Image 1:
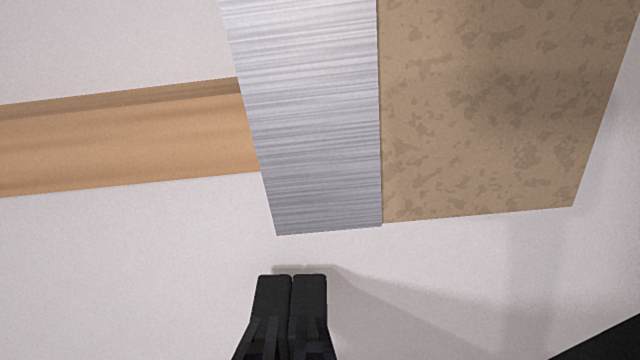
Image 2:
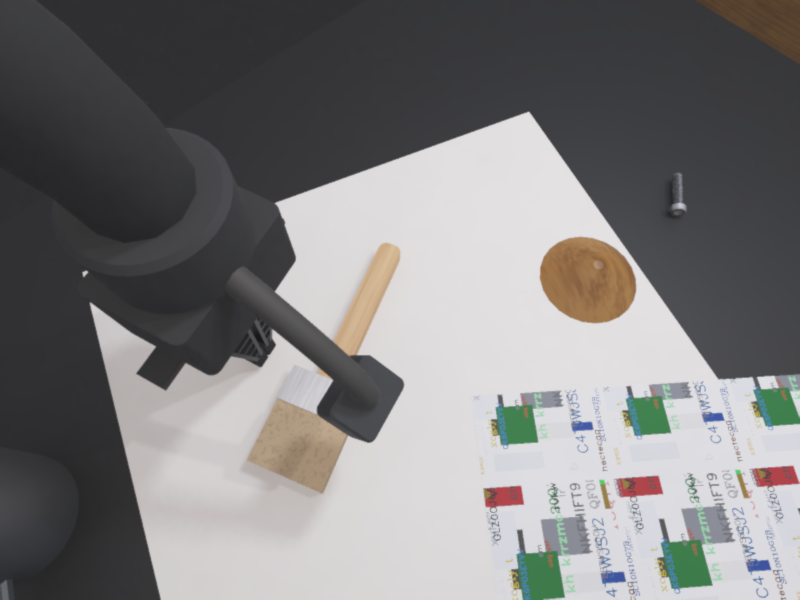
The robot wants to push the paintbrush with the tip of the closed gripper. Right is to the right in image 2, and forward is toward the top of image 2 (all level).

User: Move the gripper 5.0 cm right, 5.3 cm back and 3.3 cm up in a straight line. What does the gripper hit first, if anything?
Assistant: Nothing
